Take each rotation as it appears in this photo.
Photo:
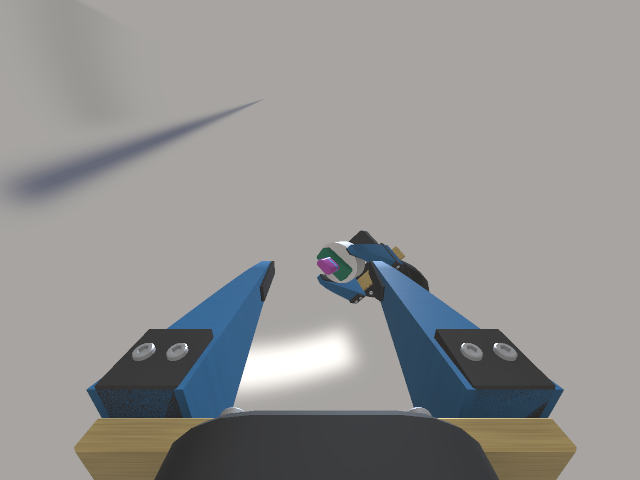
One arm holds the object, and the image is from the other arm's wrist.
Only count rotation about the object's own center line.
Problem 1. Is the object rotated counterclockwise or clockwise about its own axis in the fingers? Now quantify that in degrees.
counterclockwise, 7°
